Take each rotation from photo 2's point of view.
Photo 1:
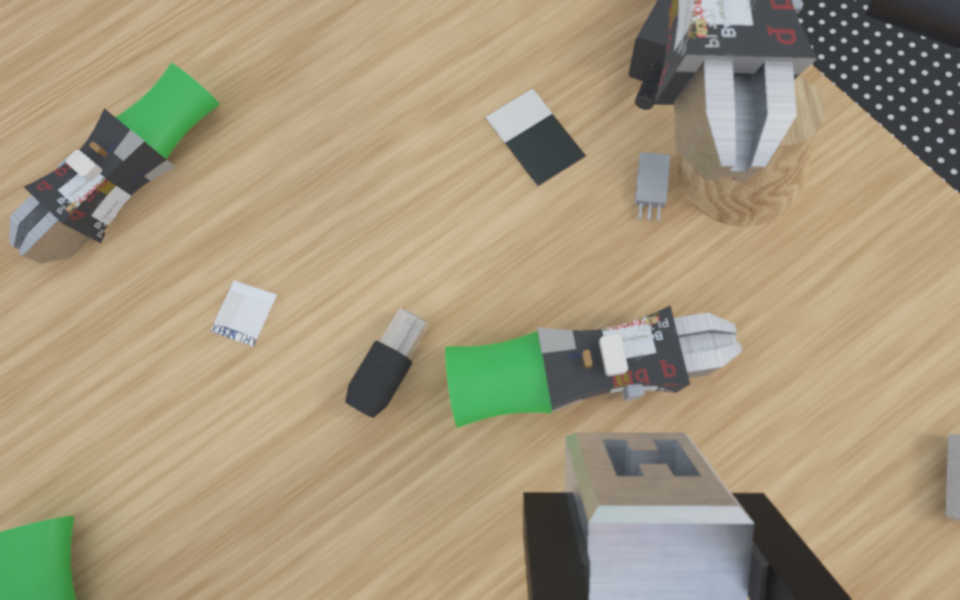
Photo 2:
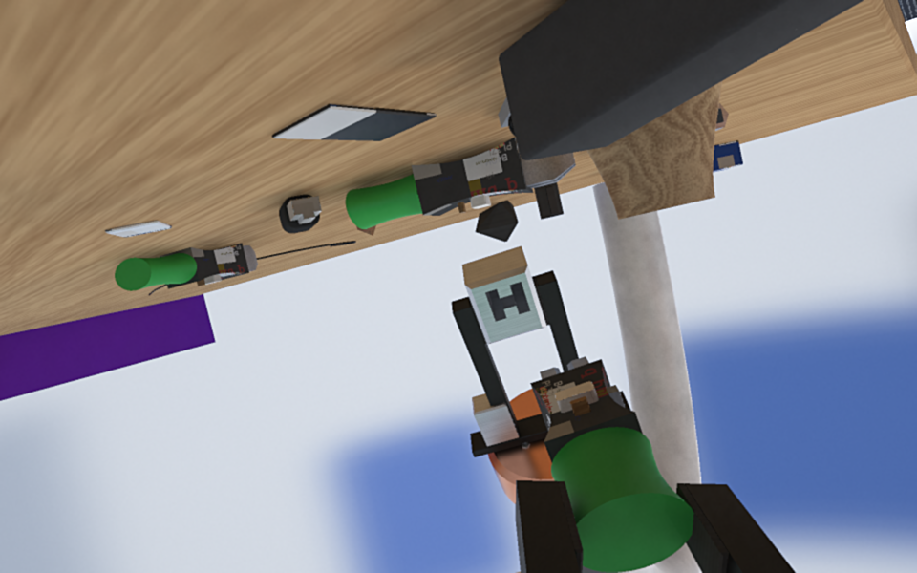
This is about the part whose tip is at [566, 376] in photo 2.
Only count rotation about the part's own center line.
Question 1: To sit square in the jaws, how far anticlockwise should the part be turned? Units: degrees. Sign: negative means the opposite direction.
-20.7
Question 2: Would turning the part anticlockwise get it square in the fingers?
no
